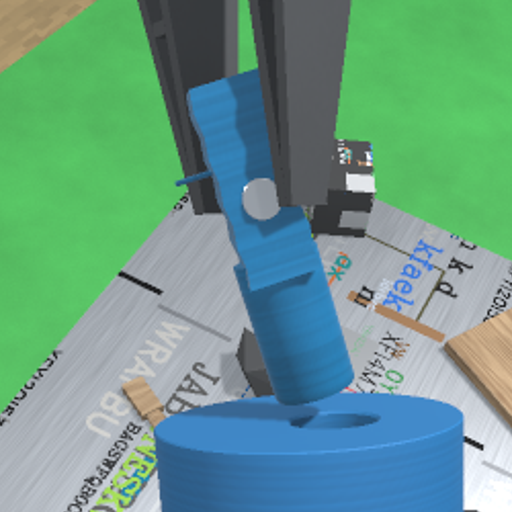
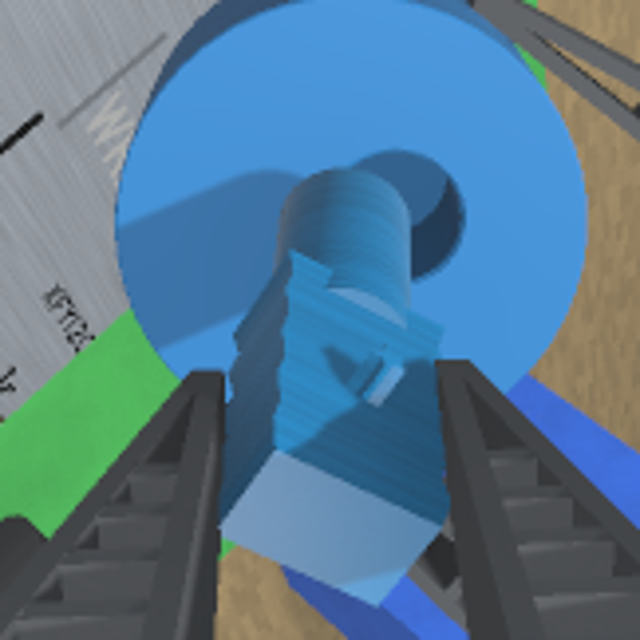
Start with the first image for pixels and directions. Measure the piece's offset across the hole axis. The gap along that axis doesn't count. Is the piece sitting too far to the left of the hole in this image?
Yes

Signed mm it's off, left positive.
2.8 mm

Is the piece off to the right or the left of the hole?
It's off to the left.

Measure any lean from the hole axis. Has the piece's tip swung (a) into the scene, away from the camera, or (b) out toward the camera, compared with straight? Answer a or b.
a

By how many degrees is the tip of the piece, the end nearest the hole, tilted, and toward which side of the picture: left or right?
14° to the right

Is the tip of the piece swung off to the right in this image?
Yes.

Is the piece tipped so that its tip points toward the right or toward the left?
Its tip points toward the right.

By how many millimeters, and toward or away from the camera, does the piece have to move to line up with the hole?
5.0 mm toward the camera.
